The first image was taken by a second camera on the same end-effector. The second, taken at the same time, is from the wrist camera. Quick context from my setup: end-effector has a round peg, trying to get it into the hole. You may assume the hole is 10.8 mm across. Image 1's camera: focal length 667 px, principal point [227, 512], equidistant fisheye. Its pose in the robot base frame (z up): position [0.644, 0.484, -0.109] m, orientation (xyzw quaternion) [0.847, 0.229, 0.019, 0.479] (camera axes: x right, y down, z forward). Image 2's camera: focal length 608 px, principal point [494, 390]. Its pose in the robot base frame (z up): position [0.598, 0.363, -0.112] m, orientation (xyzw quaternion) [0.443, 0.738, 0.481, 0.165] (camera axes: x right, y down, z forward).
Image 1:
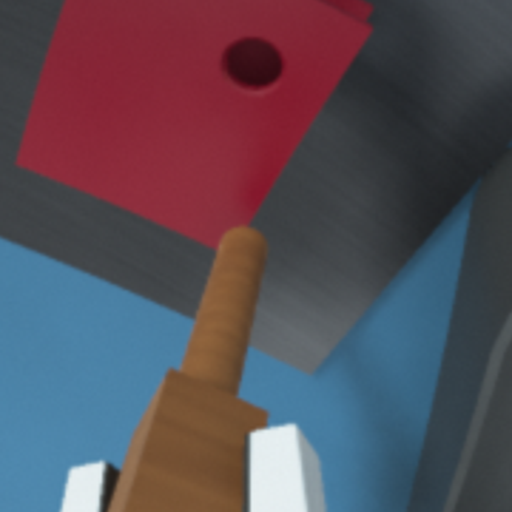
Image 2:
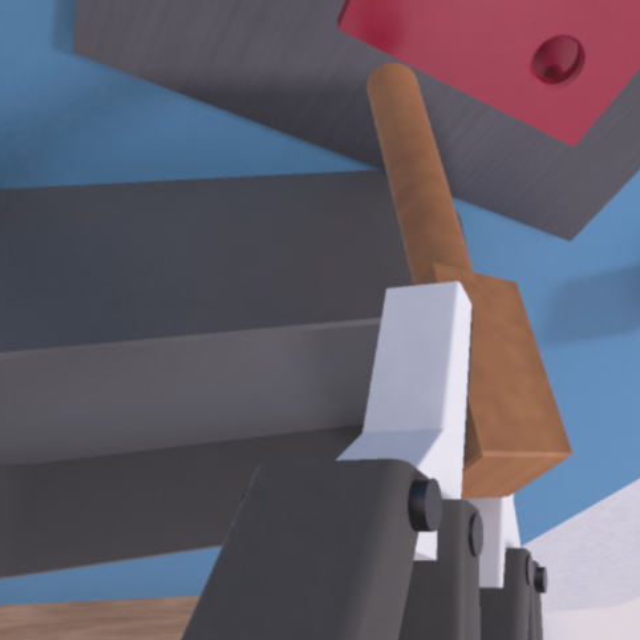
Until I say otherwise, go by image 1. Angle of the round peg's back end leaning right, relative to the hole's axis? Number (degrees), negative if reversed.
1

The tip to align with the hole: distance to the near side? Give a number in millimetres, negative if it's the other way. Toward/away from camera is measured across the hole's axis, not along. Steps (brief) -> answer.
Image 1: tip at [244, 245], hole at [253, 66]
Image 2: tip at [391, 83], hole at [557, 63]
Let g be the gap along the axis, d the offset away from image 1's camera, and s the offset to the right in image 1
s ≈ 11.4 mm
In image 1 it looks 34.1 mm out along the axis: 0.34 g + 0.93 d - 0.12 s = 34.1
In image 2 it looks -11.1 mm out along the axis: 0.59 g - 0.63 d + 0.5 s = -11.1
Solving: g = 8.8 mm, d = 34.9 mm
Answer: 34.9

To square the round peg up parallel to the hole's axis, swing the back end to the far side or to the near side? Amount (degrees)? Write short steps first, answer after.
Tip at [244, 245]
50 mm back along its center line: [202, 406]
If it were straight, that would be at [190, 422]
The difference has a component of 17.3 px to the near side
At about 4.21 px/mm, that's 17.3 / 4.21 = 4.1 mm
Its back end leans asin(4.1 / 50) = 5° that way, so its tip points to the far side
Answer: Far side, 5 deg

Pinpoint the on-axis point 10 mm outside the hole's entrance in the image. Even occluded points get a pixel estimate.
[244, 83]

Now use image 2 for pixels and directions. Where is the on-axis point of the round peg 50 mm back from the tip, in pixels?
[445, 285]

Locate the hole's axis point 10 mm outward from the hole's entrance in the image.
[568, 92]

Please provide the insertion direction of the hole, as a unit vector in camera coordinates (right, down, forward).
[-0.18, -0.86, 0.48]

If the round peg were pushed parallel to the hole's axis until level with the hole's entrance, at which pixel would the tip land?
[387, 56]

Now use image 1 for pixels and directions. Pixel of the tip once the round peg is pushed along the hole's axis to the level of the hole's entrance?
[251, 223]
